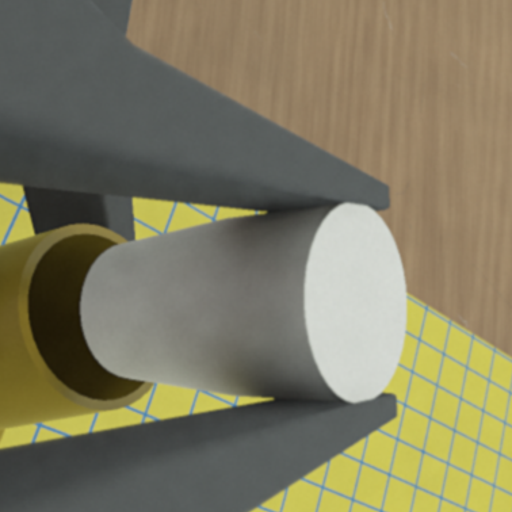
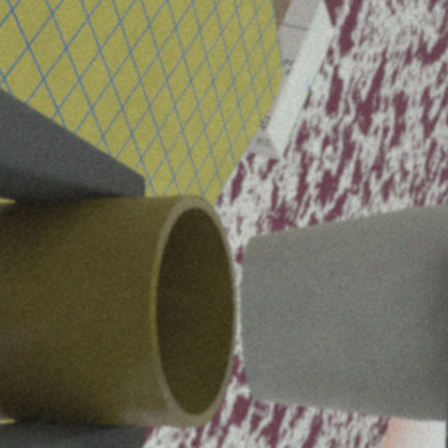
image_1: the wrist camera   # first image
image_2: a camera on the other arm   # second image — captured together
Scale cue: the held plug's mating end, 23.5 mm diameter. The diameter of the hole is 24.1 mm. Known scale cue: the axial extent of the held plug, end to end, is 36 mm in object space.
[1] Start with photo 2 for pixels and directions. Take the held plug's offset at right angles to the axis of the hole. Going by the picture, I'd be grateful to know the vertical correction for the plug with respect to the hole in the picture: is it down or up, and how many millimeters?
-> Up, 1 mm

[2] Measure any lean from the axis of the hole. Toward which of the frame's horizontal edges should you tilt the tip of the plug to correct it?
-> Toward the top edge

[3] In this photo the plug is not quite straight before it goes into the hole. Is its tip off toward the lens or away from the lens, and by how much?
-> Toward the lens, 8°

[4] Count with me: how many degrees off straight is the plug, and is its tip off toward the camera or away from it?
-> 8 degrees, toward the camera.
